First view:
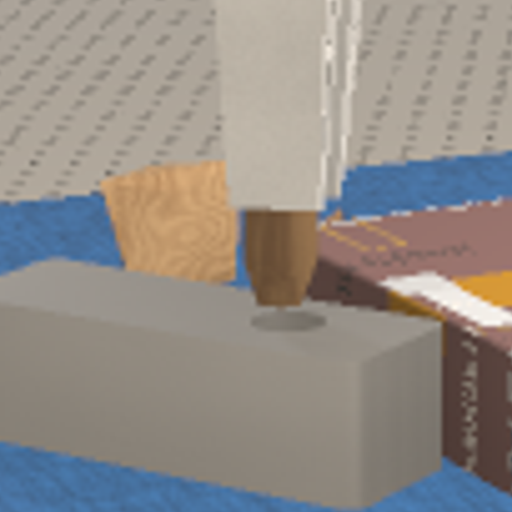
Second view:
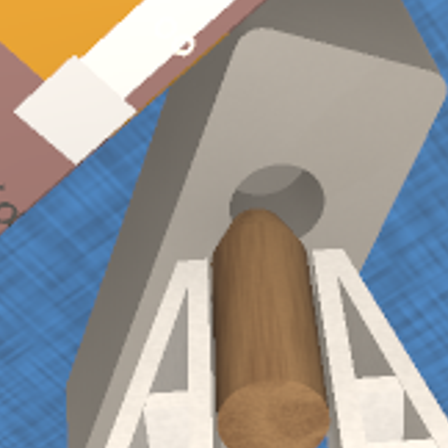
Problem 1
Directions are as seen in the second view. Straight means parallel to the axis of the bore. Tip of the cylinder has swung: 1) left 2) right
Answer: 2
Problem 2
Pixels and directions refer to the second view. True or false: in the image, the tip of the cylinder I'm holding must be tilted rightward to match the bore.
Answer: False
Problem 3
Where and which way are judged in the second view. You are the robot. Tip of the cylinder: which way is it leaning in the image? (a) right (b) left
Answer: a
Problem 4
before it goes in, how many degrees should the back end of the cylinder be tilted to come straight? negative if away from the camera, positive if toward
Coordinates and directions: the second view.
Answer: -2°
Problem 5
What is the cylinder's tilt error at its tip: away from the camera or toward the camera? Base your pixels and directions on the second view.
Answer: The tip is off by 2° away from the camera.
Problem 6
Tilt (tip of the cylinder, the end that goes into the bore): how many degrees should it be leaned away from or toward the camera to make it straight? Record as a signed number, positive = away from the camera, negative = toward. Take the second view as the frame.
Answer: -2°
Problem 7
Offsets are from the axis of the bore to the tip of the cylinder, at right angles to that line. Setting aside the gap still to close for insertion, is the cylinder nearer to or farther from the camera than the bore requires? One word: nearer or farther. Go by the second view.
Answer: farther
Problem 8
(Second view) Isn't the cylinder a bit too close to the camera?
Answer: No
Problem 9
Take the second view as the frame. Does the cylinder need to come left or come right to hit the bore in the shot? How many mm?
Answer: Right, 3.3 mm
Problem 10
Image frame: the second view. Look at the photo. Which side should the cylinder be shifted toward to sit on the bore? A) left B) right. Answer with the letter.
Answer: B
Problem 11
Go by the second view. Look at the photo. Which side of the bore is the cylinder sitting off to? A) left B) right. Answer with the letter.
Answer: A
